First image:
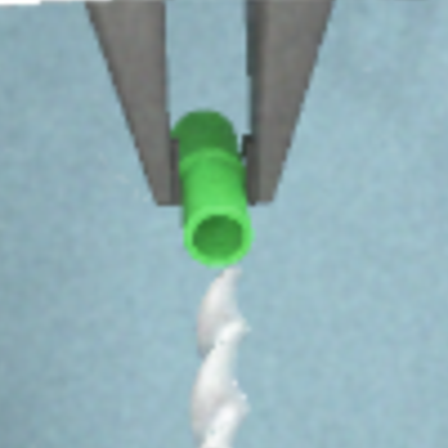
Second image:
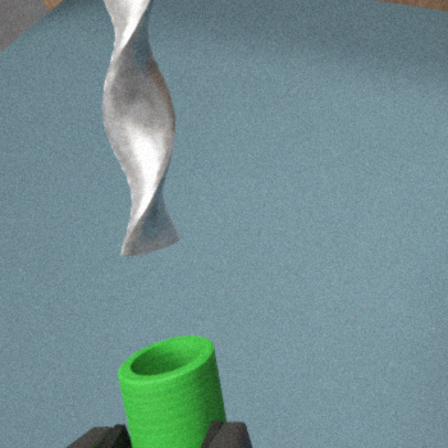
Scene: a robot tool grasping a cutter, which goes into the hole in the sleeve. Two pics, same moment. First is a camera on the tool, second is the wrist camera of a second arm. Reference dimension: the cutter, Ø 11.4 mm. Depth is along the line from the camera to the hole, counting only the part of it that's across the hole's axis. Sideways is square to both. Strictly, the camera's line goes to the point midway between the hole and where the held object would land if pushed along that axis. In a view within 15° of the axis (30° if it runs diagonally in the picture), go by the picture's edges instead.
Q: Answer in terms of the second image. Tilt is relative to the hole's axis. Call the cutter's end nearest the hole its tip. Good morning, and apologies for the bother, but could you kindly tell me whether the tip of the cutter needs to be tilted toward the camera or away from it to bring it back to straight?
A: Toward
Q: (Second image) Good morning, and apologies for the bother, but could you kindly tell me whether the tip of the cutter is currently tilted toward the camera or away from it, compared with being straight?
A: Away
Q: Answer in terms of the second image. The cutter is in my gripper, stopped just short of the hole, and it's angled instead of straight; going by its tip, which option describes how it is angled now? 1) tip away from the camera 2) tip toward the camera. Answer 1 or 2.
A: 1
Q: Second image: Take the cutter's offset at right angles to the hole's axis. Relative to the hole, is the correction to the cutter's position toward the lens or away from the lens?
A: Toward the lens
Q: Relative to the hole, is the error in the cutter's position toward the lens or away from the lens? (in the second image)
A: Away from the lens
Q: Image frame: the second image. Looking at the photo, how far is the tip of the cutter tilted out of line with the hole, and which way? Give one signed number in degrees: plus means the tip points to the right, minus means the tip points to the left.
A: -4°
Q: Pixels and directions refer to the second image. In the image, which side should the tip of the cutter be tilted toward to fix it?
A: Right
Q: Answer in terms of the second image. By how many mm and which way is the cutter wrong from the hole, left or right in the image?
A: 0.8 mm right
